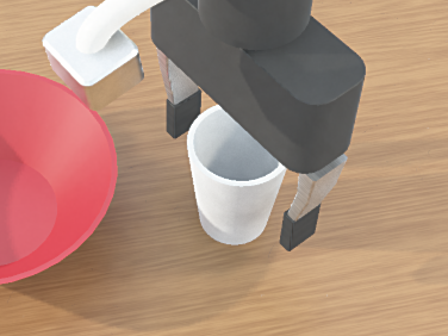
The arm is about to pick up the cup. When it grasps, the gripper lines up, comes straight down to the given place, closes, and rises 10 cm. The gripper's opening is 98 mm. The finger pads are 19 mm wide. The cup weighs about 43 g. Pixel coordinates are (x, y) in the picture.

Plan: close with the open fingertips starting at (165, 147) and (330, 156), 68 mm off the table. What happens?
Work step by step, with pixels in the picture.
Way in: clear.
The fingers overlap it by 10 mm from their tips.
Width at the pads: 61 mm
Once gripped, the pads press on it head-on.
Weight: about 43 g
Center of mass: (236, 182), 2 mm horizontally from the middle of where it's gripped
The pads can hold that.
Answer: It's held firmly, and lifts cleanly.
